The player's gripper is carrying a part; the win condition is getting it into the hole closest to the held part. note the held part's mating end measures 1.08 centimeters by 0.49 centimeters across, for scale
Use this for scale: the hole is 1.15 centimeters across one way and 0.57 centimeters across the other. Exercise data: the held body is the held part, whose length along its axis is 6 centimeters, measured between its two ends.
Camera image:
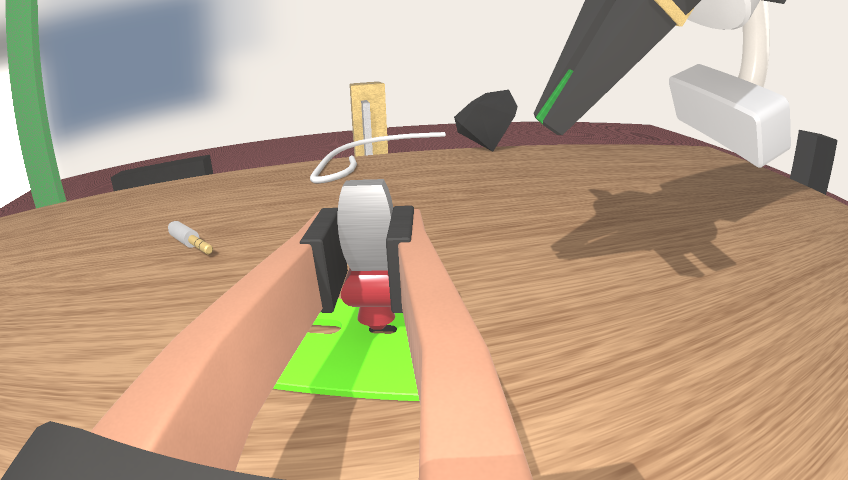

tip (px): x=377, y=327
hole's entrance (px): x=382, y=329
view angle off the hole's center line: 52°
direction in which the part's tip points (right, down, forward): [0.03, 0.90, 0.43]
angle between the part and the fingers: 90°
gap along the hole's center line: 0.7 mm
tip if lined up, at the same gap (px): x=382, y=327
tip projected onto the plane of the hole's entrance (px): x=377, y=328

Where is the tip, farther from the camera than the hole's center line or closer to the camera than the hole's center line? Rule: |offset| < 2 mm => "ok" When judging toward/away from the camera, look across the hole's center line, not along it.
ok

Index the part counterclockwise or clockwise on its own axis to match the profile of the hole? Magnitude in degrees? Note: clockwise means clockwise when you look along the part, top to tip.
3° clockwise

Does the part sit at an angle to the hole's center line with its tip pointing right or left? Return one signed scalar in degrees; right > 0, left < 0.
0

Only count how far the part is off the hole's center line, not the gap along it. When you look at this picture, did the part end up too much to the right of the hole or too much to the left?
left

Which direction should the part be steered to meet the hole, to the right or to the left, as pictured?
It should be steered to the right.
